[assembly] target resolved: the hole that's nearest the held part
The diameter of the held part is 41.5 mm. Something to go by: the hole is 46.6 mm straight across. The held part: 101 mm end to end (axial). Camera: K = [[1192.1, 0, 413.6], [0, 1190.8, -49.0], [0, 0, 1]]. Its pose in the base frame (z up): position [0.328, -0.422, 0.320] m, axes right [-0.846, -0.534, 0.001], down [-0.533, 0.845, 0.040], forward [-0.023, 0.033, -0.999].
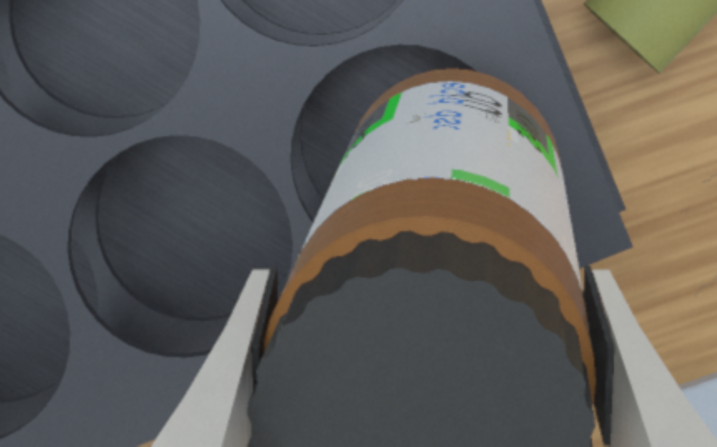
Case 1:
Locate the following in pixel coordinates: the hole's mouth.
(403, 156)
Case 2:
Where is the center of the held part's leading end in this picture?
(453, 170)
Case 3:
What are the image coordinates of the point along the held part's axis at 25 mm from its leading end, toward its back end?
(448, 212)
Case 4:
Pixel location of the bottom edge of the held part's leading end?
(453, 262)
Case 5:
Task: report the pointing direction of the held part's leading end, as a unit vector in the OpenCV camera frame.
[0.07, -0.11, 0.99]
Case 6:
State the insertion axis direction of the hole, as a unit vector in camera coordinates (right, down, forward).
[0.00, -0.04, 1.00]
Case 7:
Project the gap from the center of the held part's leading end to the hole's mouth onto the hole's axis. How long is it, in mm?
Hard to tell when looking along the axis: probably 0 to 20 mm. A side view would help.
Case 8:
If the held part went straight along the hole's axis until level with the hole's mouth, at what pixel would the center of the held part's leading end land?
(451, 157)
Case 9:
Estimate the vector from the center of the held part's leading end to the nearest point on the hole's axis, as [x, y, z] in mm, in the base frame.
[8.5, 5.2, 0.0]
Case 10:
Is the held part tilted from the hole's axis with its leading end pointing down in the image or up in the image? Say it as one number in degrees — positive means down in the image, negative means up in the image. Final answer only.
-4
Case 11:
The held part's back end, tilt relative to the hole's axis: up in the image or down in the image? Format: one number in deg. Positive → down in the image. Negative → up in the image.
4
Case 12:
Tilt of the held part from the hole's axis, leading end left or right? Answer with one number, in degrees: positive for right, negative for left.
4
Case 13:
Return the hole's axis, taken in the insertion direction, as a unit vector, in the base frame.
[0.00, 0.00, -1.00]
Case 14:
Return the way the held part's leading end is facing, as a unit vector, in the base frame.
[-0.02, -0.10, -0.99]
